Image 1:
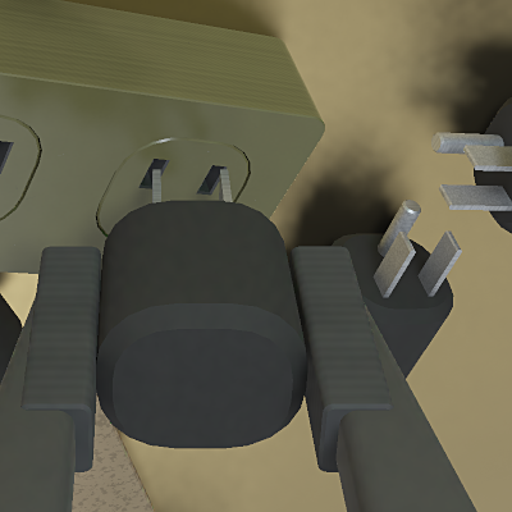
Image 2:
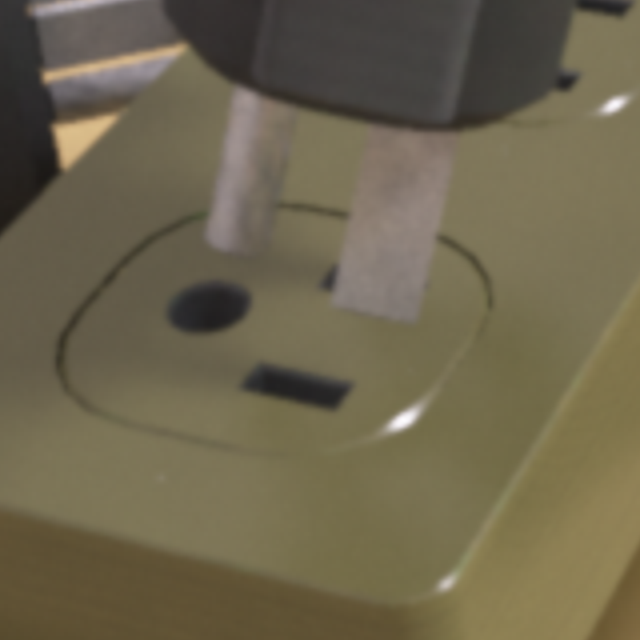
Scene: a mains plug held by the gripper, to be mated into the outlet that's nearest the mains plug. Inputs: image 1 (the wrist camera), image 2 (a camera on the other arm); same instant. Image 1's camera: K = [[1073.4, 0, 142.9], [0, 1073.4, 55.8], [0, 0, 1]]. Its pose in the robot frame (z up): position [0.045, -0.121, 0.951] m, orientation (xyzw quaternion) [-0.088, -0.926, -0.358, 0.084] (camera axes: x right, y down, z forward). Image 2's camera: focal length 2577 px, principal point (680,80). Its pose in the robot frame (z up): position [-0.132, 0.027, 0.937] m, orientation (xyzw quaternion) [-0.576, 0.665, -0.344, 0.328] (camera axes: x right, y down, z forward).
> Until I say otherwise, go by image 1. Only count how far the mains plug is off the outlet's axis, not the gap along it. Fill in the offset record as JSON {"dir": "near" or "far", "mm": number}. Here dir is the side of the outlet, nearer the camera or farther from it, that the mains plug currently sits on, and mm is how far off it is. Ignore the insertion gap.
{"dir": "near", "mm": 3.4}
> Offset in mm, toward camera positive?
3.4 mm
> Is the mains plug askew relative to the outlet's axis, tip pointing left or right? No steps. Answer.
right
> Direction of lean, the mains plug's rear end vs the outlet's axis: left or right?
left
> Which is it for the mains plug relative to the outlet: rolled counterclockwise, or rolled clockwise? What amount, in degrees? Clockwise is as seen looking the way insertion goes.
counterclockwise, 20°
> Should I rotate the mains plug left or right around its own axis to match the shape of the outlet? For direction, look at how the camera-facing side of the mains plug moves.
right
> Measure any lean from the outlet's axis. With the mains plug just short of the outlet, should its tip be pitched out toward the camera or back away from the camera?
Out toward the camera
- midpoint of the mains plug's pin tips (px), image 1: (189,205)
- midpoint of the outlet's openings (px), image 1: (173,194)
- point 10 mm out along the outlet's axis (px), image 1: (185,233)
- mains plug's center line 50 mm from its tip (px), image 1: (202,390)
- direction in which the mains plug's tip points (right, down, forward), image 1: [0.00, -0.43, 0.90]
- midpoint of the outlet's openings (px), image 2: (276,321)
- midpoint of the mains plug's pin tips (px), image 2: (314,263)
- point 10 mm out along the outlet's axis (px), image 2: (259,216)
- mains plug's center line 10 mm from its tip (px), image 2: (340,142)
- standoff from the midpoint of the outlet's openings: 6.6 mm
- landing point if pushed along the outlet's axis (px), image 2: (324,331)
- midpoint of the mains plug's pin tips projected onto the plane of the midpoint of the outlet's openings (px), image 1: (181,180)
